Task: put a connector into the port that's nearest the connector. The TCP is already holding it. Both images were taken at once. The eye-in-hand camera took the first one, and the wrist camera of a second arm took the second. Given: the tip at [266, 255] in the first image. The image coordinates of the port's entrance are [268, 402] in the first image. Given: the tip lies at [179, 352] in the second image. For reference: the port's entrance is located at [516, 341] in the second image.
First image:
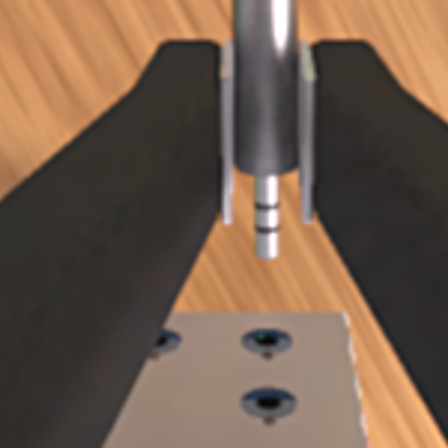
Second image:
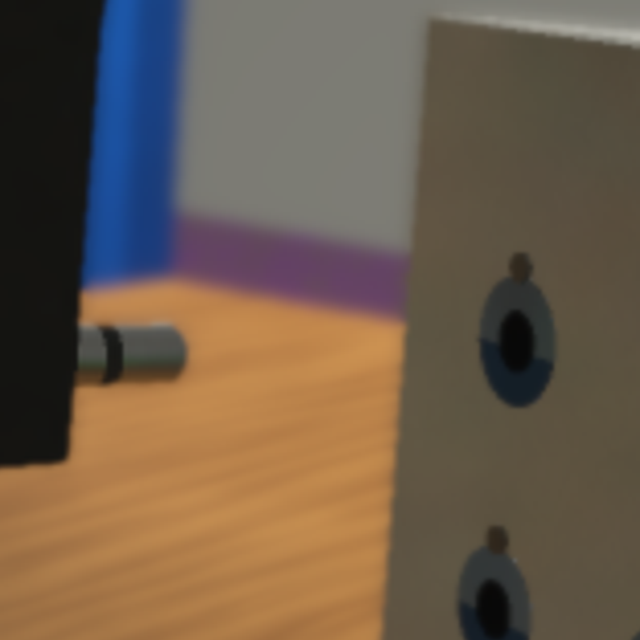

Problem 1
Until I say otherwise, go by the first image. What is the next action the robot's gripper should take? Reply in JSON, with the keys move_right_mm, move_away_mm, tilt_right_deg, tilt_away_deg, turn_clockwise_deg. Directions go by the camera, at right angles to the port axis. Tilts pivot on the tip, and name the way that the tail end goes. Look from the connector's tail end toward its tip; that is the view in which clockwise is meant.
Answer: {"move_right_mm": 0.3, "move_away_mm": 0.0, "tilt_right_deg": 0, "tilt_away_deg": 0, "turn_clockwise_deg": 0}
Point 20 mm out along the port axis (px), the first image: [268, 279]
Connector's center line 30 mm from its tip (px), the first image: [265, 57]
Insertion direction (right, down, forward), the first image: [0.00, 0.98, 0.20]
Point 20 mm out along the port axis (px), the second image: [236, 350]
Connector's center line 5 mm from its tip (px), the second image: [96, 355]
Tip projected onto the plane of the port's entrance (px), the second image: [519, 342]
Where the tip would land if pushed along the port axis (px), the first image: [266, 403]
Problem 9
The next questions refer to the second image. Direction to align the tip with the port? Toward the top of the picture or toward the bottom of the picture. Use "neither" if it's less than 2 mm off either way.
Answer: neither
